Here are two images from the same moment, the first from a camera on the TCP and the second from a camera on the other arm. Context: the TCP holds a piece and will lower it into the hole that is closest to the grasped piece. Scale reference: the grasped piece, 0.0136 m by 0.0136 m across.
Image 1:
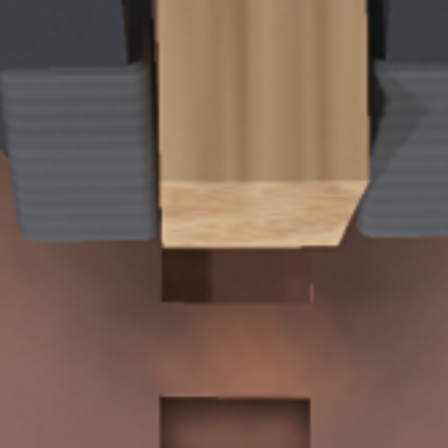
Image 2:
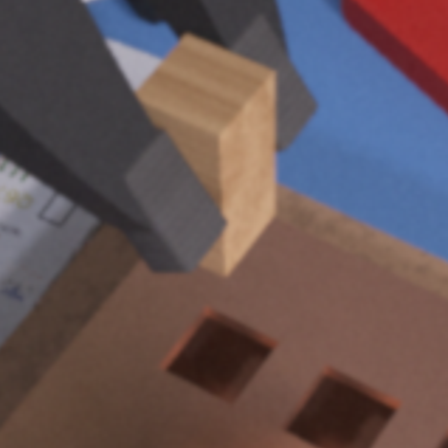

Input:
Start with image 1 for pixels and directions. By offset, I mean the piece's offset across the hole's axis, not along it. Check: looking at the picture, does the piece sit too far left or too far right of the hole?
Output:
Too far right
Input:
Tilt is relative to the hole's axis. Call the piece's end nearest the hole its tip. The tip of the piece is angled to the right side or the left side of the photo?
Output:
It is angled to the left side.
